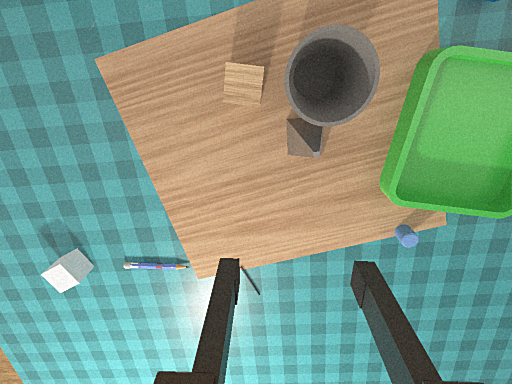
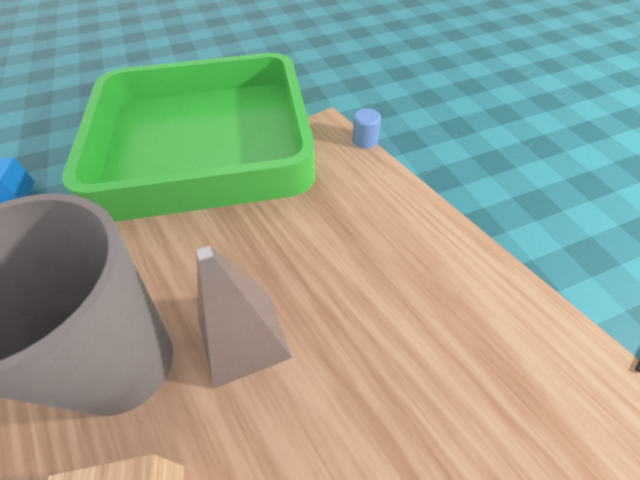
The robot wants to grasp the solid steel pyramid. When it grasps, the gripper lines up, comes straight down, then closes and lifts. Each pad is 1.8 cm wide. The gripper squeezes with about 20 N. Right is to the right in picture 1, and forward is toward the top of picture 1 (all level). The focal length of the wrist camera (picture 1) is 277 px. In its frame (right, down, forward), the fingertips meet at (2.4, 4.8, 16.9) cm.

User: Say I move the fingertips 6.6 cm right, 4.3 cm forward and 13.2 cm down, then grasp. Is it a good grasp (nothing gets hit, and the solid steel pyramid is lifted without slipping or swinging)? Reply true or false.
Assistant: false

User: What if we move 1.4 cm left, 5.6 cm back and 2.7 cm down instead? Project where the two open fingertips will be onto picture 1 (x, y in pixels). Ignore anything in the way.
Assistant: (226, 304) and (313, 307)

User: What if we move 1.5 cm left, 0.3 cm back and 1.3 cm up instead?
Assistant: (212, 288) and (331, 291)

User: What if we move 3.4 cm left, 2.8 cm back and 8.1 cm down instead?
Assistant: (212, 236) and (285, 238)

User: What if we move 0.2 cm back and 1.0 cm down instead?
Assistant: (241, 262) and (346, 264)

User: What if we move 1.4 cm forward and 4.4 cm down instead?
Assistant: (244, 216) and (337, 217)

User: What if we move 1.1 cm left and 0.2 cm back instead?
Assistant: (221, 271) and (332, 274)

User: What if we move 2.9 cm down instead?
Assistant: (243, 243) and (340, 244)

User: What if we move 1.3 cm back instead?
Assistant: (240, 285) and (349, 288)
